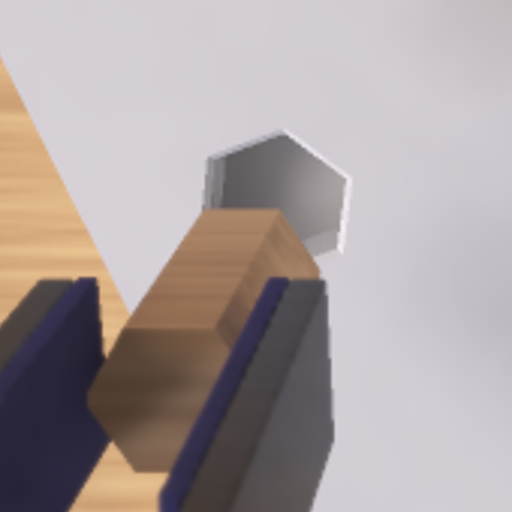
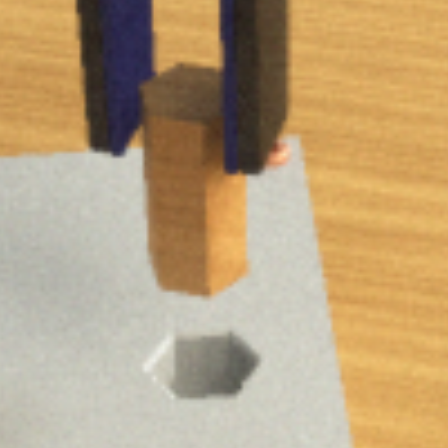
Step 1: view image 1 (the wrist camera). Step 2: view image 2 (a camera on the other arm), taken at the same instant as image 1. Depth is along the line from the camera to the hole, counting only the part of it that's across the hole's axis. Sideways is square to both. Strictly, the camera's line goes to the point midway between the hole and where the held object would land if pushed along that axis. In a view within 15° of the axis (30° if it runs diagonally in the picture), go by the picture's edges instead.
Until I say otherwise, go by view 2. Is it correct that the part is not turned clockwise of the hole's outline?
No
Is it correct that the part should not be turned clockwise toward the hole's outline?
Yes
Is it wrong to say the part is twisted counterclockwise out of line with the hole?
Yes
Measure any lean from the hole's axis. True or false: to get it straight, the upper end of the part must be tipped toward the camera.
False
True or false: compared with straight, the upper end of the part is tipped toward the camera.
True
